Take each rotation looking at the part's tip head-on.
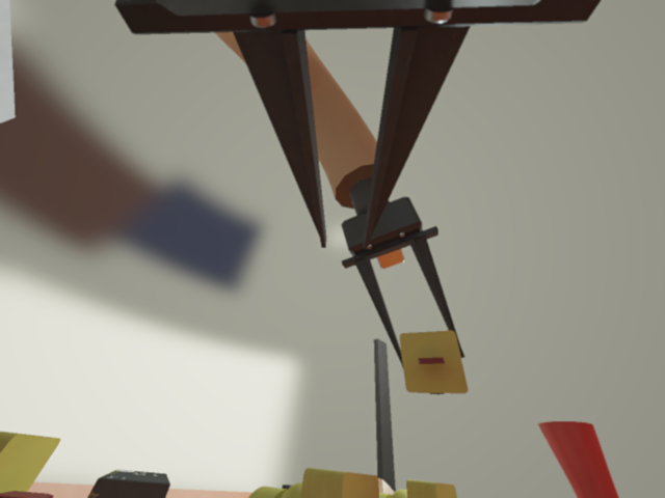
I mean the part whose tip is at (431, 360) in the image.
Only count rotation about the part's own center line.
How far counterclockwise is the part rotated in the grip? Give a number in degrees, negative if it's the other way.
-12
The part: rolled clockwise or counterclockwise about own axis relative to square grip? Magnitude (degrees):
Clockwise, 12 degrees
